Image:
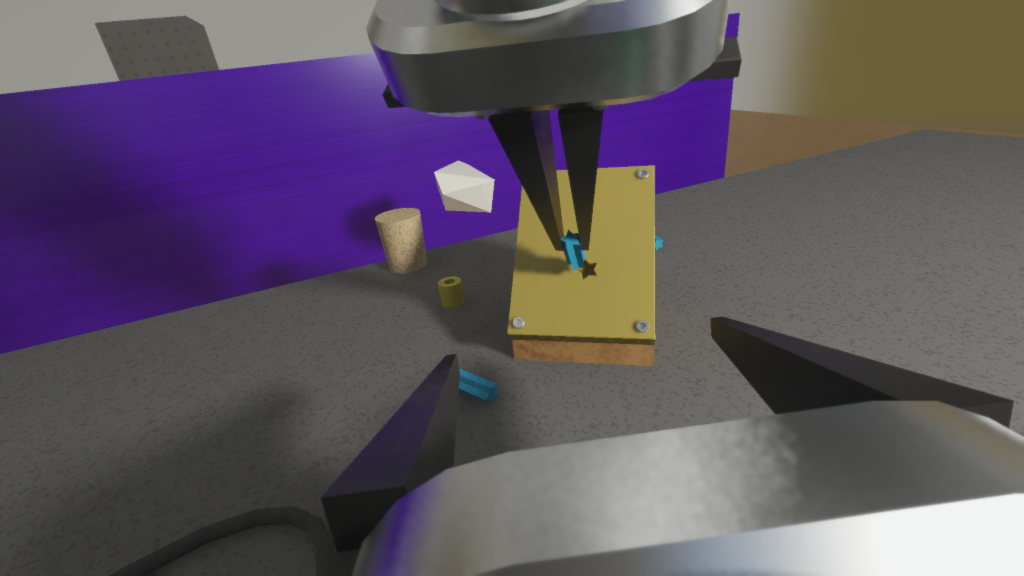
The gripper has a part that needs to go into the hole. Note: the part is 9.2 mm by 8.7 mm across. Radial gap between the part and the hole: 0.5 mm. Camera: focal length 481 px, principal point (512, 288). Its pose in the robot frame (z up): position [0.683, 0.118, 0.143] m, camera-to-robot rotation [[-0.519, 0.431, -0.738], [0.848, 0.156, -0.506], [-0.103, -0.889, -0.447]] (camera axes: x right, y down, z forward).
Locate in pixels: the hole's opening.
(586, 269)
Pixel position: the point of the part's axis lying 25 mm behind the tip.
(571, 239)
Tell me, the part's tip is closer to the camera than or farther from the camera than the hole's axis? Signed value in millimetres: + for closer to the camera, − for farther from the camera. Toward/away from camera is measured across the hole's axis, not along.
-2
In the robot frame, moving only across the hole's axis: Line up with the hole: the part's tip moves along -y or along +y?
+y
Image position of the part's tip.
(577, 262)
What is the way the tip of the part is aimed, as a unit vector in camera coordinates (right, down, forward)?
[0.23, 0.34, 0.91]
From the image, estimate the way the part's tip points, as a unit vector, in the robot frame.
[-0.64, -0.22, -0.73]
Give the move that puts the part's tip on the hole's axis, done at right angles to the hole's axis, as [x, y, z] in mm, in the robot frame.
[-0.7, 4.0, -0.6]
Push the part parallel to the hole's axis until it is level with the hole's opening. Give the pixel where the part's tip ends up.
(578, 267)
